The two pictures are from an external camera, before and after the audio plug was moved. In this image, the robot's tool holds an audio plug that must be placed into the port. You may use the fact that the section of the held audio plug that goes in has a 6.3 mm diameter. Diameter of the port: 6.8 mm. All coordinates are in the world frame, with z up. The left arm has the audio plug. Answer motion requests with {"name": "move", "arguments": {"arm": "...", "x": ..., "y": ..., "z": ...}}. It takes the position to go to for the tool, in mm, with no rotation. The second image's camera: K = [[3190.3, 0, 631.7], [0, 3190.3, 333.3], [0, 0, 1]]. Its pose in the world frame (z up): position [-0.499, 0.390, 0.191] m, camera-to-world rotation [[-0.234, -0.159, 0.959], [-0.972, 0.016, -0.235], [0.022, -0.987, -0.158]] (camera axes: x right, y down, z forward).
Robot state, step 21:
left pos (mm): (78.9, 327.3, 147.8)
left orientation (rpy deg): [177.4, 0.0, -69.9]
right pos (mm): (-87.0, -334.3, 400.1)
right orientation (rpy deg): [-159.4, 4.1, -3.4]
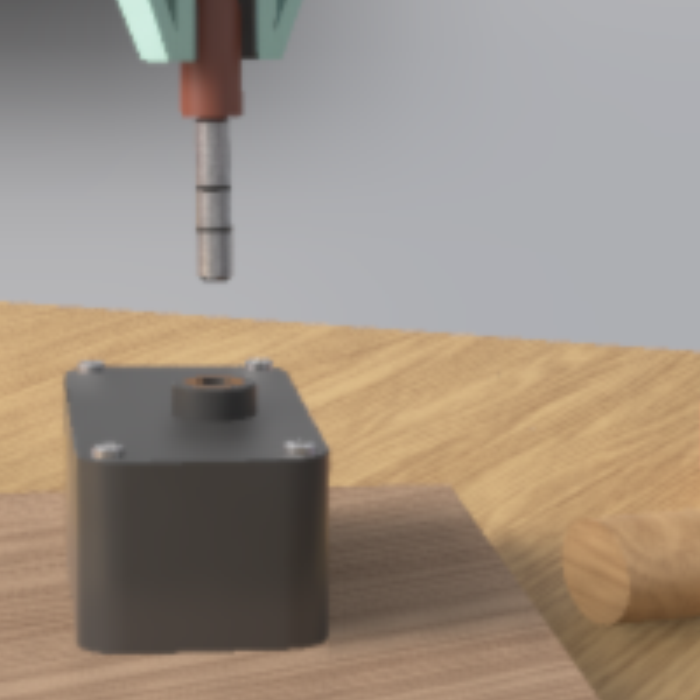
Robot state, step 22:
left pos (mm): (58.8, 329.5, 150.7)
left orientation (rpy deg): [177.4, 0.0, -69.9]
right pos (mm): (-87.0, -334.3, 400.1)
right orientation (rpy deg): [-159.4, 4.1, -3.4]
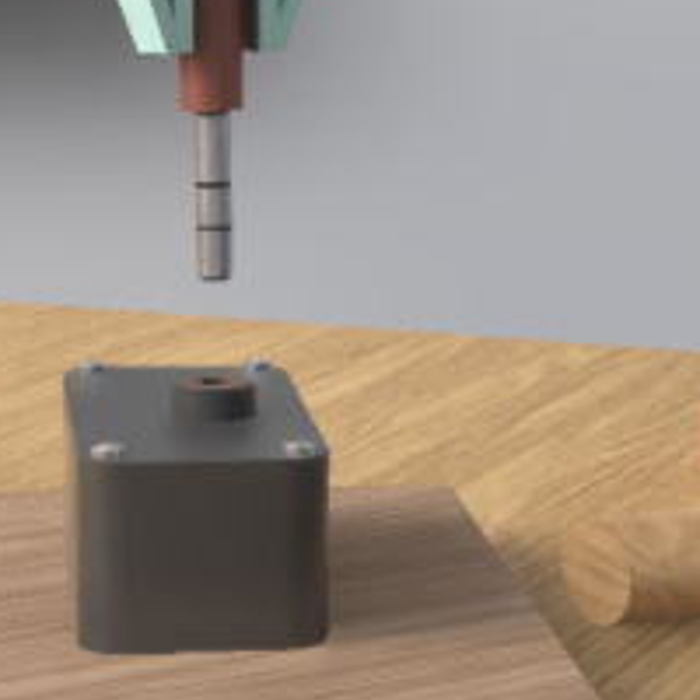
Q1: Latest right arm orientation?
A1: [-159.4, 4.1, -3.4]
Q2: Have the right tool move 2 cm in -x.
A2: {"name": "move", "arguments": {"arm": "right", "x": -107.0, "y": -334.3, "z": 400.1}}
